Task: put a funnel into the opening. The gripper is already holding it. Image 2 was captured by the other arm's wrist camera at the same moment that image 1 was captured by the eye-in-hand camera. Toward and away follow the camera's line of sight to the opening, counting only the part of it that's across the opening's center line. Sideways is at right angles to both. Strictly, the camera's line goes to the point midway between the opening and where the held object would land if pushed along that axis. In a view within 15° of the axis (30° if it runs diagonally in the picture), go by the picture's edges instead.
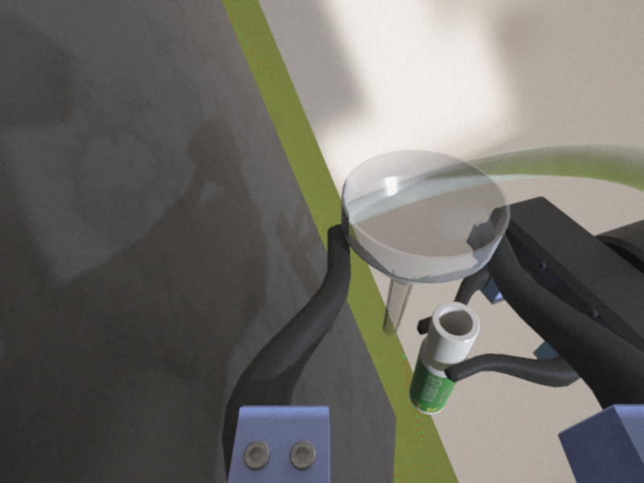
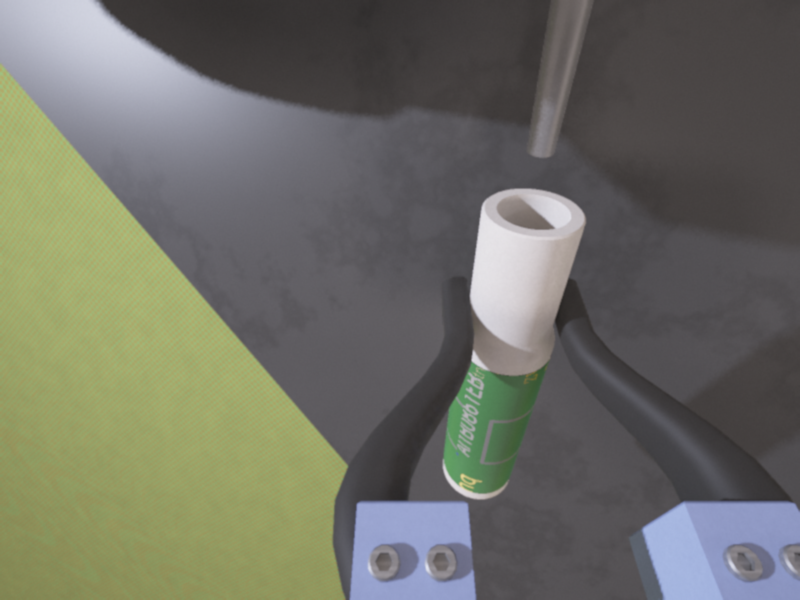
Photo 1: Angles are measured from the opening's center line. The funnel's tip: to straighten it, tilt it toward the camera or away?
Away, by 2°.

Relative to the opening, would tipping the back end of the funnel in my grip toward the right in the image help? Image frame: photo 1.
No

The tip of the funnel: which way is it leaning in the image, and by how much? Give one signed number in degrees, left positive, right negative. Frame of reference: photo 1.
4°

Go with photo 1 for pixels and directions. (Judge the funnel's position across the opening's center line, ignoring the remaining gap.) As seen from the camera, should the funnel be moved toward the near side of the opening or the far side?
far

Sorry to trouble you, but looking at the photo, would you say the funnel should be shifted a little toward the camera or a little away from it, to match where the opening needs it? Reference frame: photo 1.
away

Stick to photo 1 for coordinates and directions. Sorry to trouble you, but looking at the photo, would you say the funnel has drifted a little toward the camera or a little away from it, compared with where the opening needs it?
toward

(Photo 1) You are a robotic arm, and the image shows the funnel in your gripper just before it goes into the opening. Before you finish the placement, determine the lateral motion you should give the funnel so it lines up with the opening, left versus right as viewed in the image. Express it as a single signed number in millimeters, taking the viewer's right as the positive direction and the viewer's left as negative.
+27 mm
